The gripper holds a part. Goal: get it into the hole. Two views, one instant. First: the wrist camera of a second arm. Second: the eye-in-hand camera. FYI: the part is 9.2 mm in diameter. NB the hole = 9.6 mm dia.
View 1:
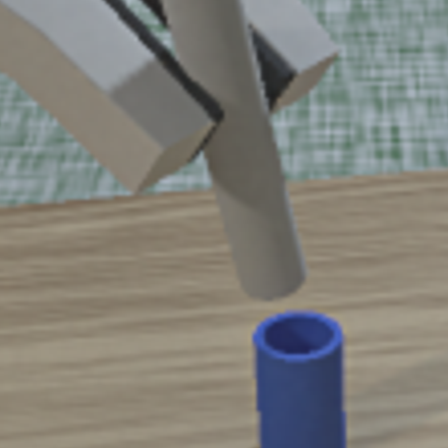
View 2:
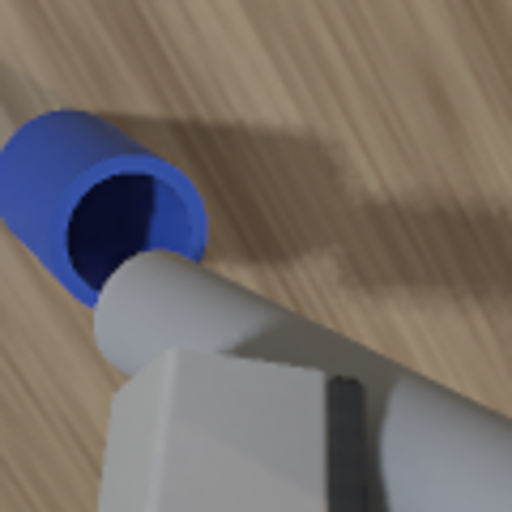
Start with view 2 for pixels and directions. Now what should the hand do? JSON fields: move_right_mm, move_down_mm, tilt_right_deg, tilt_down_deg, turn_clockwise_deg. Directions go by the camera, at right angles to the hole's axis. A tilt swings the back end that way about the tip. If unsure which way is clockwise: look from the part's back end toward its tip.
{"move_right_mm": 0.8, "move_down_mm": -3.6, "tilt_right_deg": -15, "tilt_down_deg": -3, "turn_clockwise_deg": 0}
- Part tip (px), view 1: (273, 276)
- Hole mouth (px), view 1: (298, 335)
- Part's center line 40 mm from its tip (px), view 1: (211, 36)
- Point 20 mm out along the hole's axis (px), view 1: (292, 205)
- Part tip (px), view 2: (150, 312)
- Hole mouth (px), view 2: (129, 235)
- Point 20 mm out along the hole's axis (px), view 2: (214, 307)
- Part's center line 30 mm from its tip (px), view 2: (417, 459)
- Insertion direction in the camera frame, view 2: [-0.35, -0.27, 0.90]
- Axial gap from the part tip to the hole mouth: 8.1 mm
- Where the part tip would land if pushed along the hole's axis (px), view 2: (119, 283)
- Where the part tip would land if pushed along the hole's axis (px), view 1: (275, 327)
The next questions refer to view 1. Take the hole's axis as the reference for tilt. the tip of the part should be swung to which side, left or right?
left
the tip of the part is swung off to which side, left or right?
right
